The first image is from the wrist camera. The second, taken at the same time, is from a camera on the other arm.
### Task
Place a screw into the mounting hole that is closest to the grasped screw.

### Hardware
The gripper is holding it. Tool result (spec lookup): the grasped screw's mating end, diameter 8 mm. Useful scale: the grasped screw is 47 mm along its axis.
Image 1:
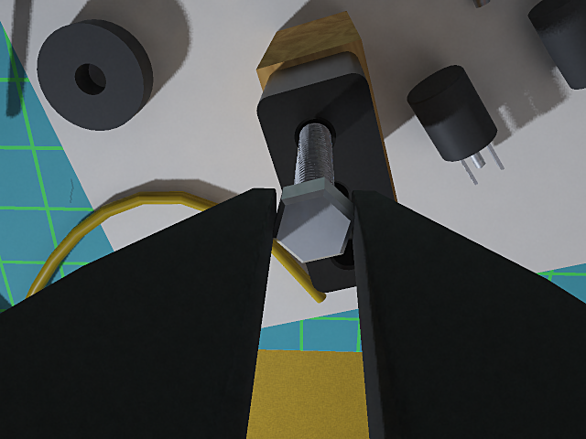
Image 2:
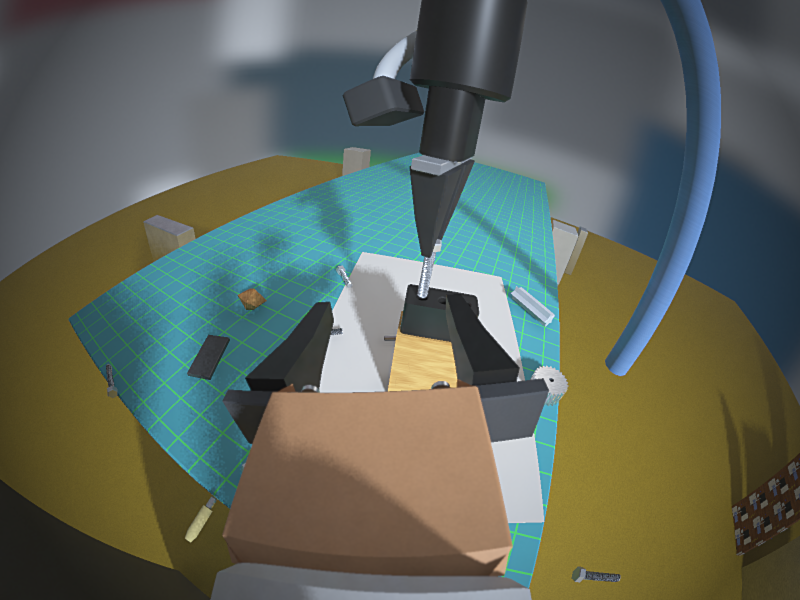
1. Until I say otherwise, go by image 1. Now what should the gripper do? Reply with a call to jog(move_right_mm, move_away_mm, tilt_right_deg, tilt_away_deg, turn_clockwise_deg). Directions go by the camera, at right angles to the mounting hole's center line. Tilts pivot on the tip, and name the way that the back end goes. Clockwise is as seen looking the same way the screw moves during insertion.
jog(0.0, 0.3, 0, 0, 0)
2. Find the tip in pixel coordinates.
x=315, y=137
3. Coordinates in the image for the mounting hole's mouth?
x=315, y=137
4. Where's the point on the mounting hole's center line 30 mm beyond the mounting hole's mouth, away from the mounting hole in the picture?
x=314, y=184
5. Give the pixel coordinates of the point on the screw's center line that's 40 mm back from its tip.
x=313, y=210
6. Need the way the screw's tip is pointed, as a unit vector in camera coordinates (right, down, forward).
[0.04, -0.45, 0.89]
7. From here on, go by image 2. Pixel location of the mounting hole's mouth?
x=422, y=296
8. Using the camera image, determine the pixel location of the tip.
x=422, y=294
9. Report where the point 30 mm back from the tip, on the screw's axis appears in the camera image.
x=428, y=261
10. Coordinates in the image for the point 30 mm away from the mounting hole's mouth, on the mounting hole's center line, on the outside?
x=428, y=263
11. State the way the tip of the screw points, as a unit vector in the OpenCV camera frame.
[-0.12, 0.80, 0.59]
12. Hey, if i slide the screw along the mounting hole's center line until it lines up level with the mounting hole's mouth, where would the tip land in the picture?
x=421, y=296
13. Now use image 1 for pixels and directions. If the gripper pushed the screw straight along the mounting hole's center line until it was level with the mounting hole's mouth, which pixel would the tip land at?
x=315, y=135
